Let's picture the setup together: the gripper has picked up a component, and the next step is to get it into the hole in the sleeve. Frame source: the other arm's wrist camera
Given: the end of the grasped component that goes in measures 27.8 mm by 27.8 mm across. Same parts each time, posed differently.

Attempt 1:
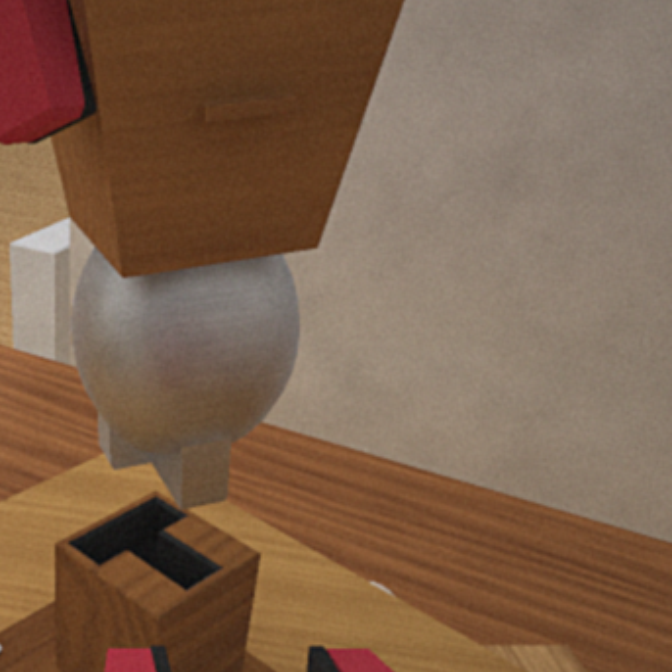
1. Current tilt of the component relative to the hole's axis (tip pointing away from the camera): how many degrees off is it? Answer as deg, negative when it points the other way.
2
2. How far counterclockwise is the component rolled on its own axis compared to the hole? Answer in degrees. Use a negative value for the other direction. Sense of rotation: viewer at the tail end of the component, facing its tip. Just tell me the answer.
-26
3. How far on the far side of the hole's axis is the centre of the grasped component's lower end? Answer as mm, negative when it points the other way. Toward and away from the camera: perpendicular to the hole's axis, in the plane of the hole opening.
-5.0
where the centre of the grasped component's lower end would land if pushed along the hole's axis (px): (171, 562)
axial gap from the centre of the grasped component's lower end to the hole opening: 25.3 mm

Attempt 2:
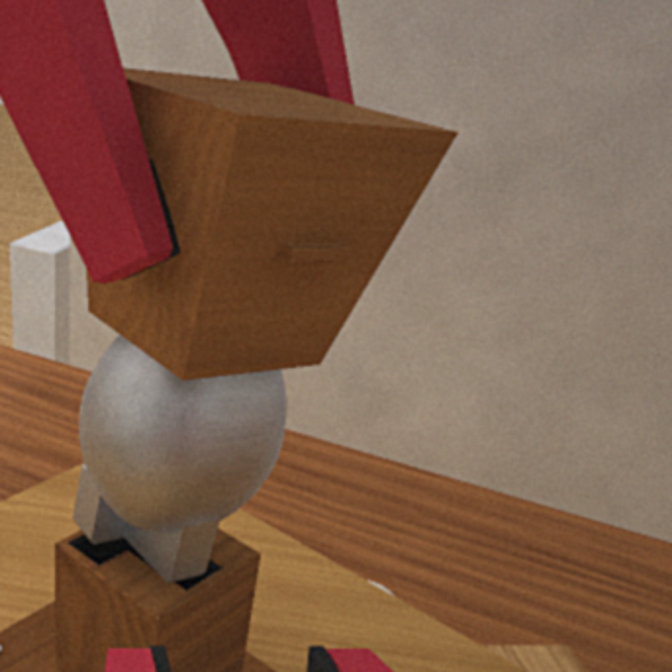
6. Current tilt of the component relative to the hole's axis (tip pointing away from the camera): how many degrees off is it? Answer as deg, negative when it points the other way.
-3
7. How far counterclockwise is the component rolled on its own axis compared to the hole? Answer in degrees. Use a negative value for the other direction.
-11
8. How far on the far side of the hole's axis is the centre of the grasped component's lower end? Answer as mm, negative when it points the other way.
-1.7
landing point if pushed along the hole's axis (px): (151, 551)
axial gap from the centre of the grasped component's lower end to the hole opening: 1.9 mm

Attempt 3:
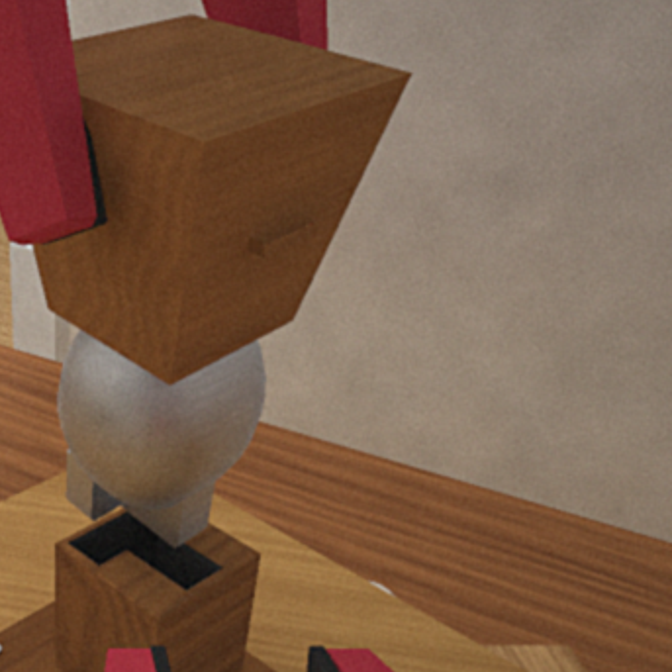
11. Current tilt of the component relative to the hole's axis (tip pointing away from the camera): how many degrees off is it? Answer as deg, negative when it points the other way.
8
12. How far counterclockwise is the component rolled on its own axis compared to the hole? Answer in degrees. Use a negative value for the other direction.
0
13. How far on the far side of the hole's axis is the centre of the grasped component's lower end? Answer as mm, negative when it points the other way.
4.5
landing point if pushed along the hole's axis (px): (147, 534)
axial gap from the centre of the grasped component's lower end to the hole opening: 8.1 mm

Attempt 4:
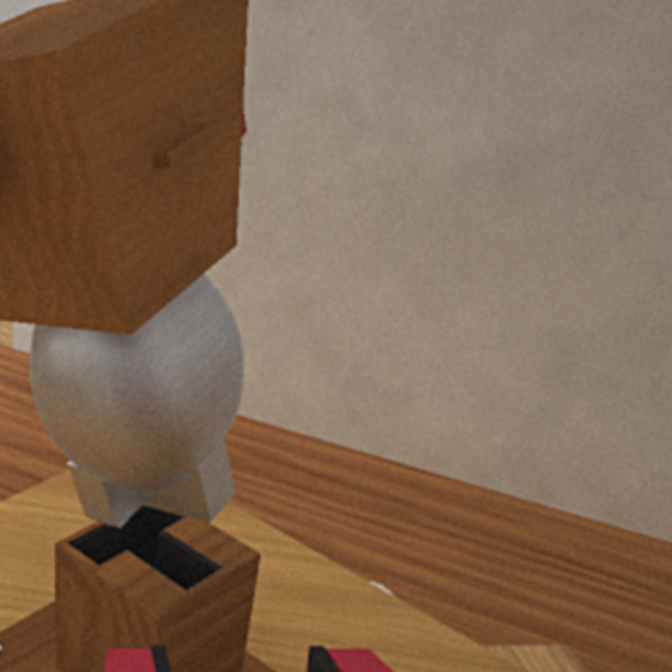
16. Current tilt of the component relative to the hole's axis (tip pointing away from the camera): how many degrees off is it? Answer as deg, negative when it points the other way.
4
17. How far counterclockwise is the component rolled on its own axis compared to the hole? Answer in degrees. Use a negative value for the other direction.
9
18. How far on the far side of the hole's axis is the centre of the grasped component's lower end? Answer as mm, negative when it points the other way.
-2.3
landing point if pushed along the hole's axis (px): (166, 554)
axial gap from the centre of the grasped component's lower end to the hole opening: 16.4 mm

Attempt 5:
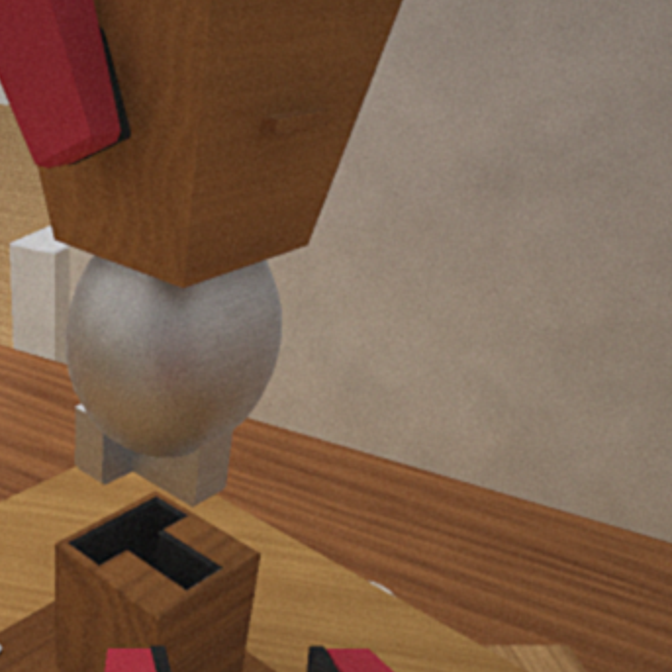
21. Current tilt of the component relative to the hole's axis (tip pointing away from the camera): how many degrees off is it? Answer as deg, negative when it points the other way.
0
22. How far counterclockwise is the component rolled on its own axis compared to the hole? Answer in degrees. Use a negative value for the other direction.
0
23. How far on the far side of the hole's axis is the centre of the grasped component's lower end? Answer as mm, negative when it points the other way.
0.0
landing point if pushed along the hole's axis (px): (157, 547)
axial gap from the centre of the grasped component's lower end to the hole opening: 21.1 mm

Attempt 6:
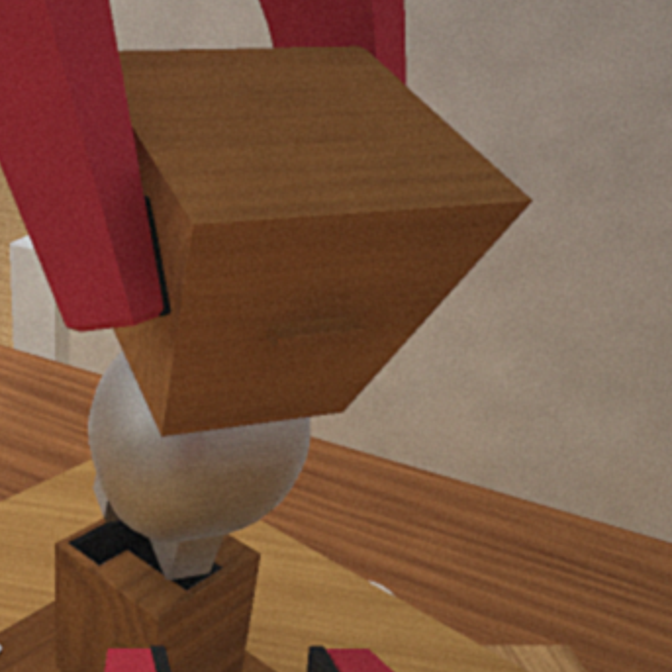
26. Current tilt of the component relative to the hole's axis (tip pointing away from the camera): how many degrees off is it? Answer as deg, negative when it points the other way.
15
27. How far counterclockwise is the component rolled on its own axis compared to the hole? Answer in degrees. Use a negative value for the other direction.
-25
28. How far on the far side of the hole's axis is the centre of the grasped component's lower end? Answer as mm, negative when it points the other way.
-1.6
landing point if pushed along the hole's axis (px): (164, 552)
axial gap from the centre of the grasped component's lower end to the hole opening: 6.7 mm

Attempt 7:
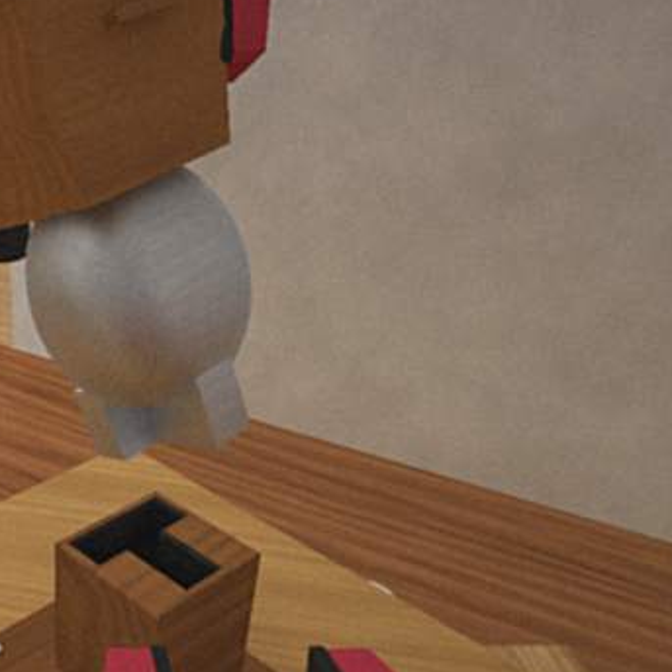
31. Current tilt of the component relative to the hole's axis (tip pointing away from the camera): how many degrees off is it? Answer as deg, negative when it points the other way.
-7
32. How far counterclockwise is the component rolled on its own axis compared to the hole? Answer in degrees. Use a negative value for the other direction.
-1
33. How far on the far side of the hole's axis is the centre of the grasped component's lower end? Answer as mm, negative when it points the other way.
-3.5
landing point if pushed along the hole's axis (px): (175, 558)
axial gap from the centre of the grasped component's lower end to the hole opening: 33.8 mm
